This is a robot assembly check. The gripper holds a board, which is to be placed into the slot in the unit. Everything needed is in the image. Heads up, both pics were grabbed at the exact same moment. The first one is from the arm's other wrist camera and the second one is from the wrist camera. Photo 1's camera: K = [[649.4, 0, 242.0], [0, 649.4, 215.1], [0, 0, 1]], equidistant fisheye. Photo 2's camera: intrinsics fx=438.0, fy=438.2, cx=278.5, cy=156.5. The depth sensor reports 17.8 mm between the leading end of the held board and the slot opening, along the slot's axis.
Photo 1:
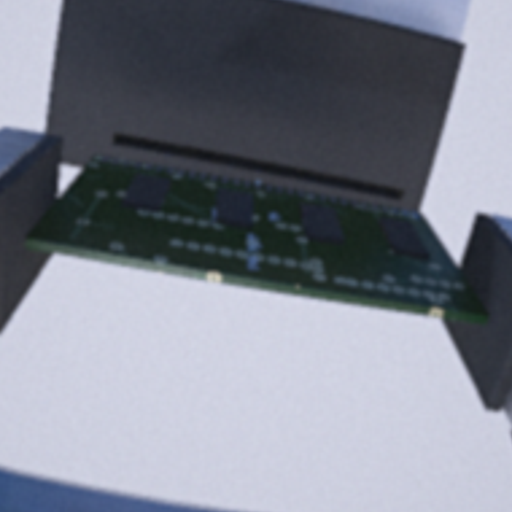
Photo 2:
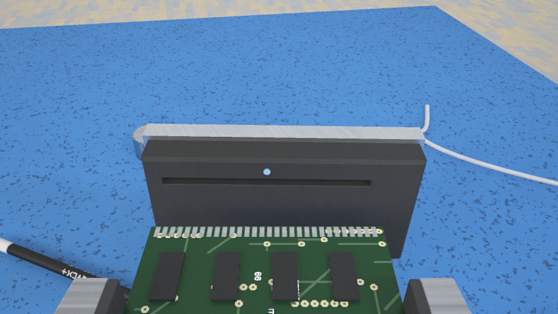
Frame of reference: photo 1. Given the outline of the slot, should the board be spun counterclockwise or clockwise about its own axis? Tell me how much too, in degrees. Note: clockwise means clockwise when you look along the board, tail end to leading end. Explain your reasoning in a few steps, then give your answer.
Across its leading end, its midline runs from [99, 158] to [416, 215]
Matched to the slot, that would run from [100, 156] to [415, 217]
So it's rolled about 1° counterclockwise
So: 1° clockwise
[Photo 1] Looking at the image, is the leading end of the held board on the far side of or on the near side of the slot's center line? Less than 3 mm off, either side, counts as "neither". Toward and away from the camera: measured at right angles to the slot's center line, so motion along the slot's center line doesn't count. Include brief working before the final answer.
Photo 1: leading end at [260, 186], slot at [260, 166]
Photo 2: leading end at [267, 227], slot at [266, 182]
Let g be the gap along the axis, d the offset away from photo 1's camera, and s the offset to the right in photo 1
s ≈ -0.1 mm
In photo 1 it looks 3.8 mm out along the axis: 0.28 g + 0.96 d = 3.8
In photo 2 it looks 12.4 mm out along the axis: 0.64 g - 0.74 d + 0.2 s = 12.4
Solving: g = 17.9 mm, d = -1.3 mm
So: neither
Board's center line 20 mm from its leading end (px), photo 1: [262, 227]
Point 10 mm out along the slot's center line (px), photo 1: [261, 180]
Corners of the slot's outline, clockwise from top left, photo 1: [115, 132], [403, 189], [400, 200], [113, 143]
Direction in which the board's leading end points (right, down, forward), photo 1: [0.01, -0.35, 0.93]
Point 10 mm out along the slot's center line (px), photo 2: [266, 204]
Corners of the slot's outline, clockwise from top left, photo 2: [162, 177], [370, 180], [369, 186], [163, 184]
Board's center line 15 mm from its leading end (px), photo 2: [265, 272]
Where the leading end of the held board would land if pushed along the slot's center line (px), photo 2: [268, 185]
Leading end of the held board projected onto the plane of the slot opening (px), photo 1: [259, 160]
